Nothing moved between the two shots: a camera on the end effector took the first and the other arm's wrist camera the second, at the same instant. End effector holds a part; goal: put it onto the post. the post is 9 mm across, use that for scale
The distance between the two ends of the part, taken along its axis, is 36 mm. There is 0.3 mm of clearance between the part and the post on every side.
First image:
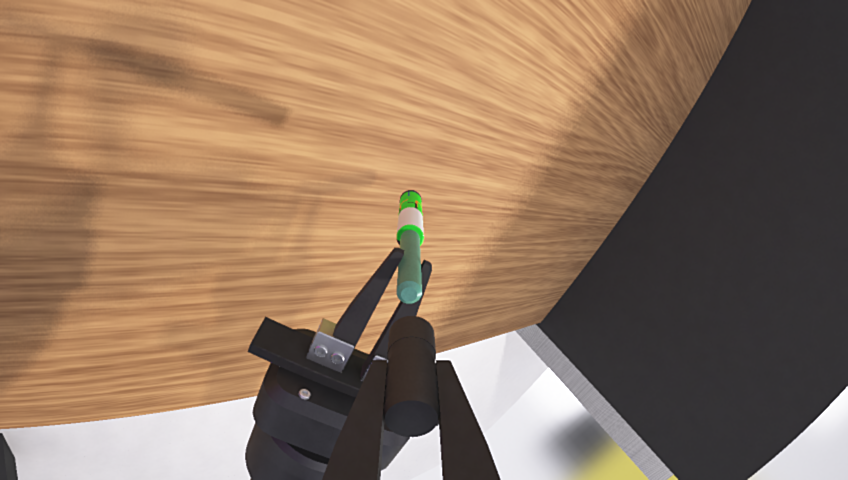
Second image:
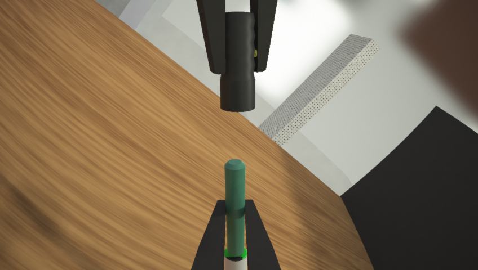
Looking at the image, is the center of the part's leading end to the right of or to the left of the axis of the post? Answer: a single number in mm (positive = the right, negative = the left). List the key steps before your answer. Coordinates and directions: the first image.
Leading end at (411, 334), post at (409, 294)
Gap along the axis ≈ 23.4 mm
Pushed straight on, it lands at (411, 297)
Its miss has a component of 2.8 px to the right
Scale that way ≈ 2.89 px/mm
Offset = 2.8 / 2.89 = 1.0 mm
Answer: 1.0
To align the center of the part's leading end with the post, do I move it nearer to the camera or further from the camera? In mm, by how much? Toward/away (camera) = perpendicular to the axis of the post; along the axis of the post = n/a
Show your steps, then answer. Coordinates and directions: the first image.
The first image: leading end at (411, 334), post at (409, 294)
The second image: leading end at (237, 107), post at (234, 161)
Let g be the gap along the axis, d the offset away from the first image's camera, and s the offset to the right in the first image
s ≈ 1.0 mm
In the first image it looks 12.0 mm out along the axis: 0.47 g + 0.88 d - 0.01 s = 12.0
In the second image it looks 20.8 mm out along the axis: 0.9 g - 0.4 d + 0.19 s = 20.8
Solving: g = 23.4 mm, d = 1.1 mm
Answer: nearer, 1.1 mm
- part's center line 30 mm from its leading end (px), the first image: (411, 402)
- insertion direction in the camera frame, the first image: [-0.01, -0.35, 0.94]
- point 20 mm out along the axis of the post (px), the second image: (234, 116)
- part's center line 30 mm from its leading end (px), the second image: (237, 29)
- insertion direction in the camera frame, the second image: [0.01, 0.94, 0.33]
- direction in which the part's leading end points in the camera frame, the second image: [0.01, 0.94, 0.33]
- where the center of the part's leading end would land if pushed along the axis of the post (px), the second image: (238, 162)
